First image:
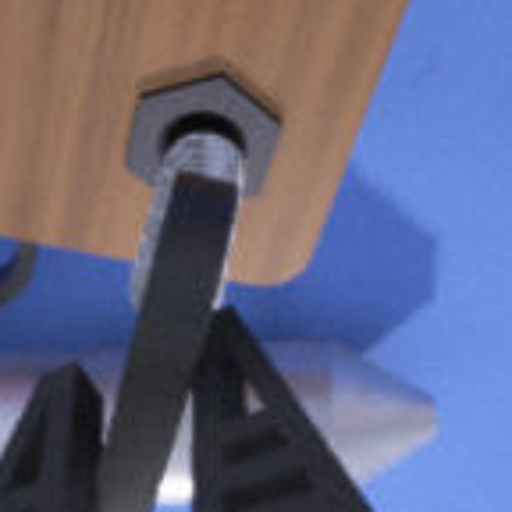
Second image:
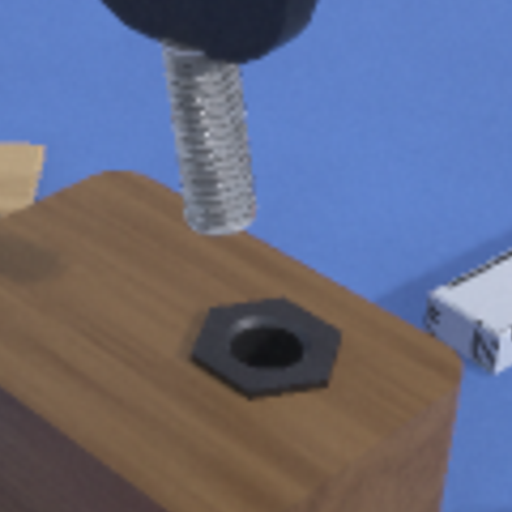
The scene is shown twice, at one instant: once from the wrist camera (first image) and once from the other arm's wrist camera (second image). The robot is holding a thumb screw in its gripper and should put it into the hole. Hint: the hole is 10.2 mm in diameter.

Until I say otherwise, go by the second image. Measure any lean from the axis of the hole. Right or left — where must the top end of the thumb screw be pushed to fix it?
It must be pushed to the right.

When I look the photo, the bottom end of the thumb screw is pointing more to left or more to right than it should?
right

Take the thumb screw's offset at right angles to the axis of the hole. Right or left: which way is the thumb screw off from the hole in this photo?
It's off to the left.

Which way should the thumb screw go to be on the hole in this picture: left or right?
right

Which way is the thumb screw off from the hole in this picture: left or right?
left

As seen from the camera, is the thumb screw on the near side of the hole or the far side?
far
